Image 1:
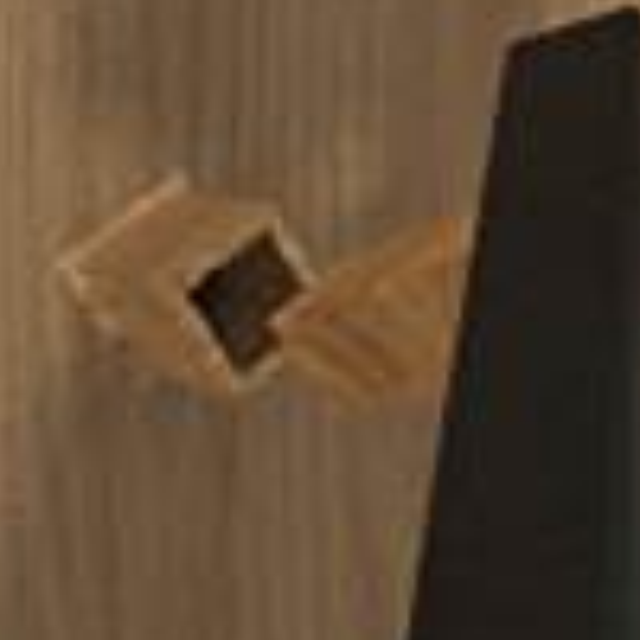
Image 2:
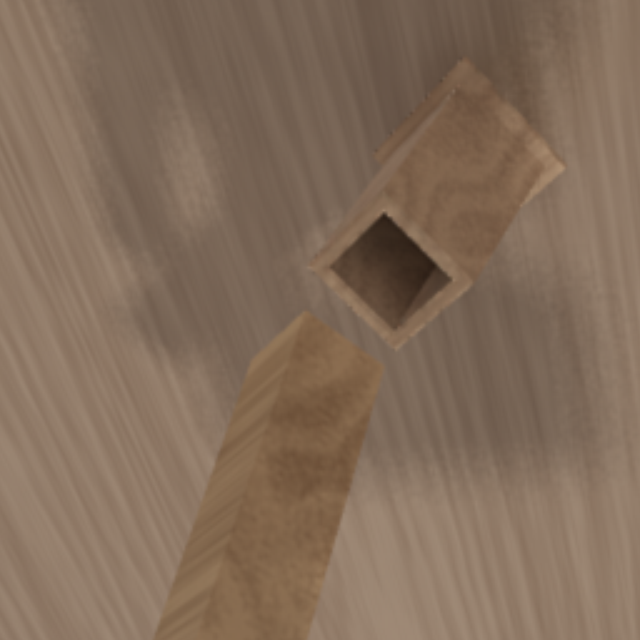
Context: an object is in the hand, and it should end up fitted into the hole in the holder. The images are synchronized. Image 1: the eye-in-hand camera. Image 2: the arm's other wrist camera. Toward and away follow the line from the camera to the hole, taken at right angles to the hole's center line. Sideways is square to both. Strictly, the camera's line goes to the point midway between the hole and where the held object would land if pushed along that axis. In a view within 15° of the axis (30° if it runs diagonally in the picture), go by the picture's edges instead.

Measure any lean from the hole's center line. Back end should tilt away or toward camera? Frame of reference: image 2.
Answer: toward
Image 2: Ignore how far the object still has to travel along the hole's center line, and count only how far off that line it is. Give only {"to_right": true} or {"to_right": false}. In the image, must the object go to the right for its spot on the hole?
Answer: {"to_right": true}
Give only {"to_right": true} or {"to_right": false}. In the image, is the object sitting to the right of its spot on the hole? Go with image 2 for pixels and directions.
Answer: {"to_right": false}
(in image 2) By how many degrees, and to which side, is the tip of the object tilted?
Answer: 13° to the left
